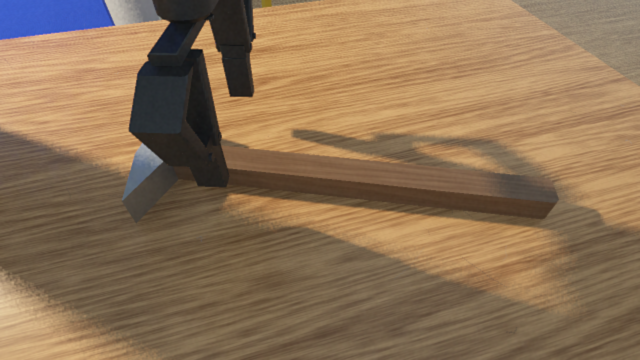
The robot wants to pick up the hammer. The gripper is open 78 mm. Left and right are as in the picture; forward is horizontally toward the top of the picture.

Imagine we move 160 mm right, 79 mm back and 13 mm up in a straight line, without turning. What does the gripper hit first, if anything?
Nothing
